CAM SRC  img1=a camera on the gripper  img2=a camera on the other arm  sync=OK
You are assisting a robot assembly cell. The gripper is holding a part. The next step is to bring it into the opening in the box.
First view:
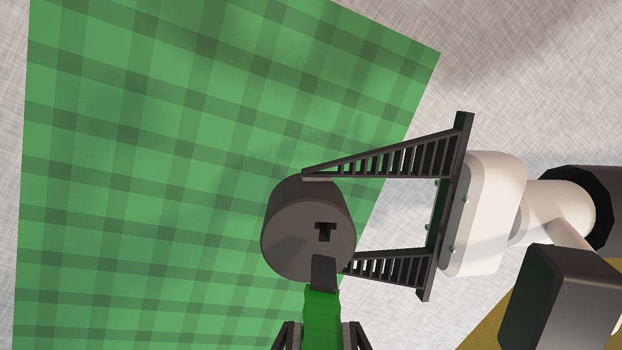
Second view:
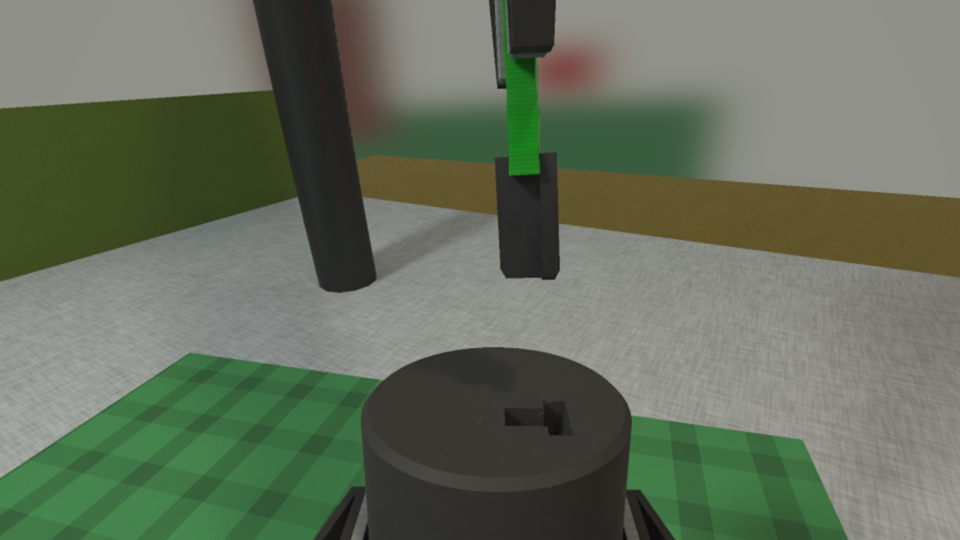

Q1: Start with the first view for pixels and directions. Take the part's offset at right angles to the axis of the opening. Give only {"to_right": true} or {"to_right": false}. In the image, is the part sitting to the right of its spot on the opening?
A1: {"to_right": false}
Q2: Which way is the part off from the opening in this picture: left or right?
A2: left
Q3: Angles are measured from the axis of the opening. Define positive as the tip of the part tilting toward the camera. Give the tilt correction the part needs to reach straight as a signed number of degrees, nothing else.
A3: -2
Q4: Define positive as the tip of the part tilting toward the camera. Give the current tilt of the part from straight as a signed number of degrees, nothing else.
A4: 2
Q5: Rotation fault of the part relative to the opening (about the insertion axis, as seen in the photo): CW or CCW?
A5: CW
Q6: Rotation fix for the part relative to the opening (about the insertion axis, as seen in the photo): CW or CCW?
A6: CCW
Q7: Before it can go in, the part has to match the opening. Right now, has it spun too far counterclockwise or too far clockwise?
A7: clockwise
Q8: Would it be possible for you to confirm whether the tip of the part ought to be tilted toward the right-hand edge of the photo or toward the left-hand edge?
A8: It ought to be tilted toward the left-hand edge.
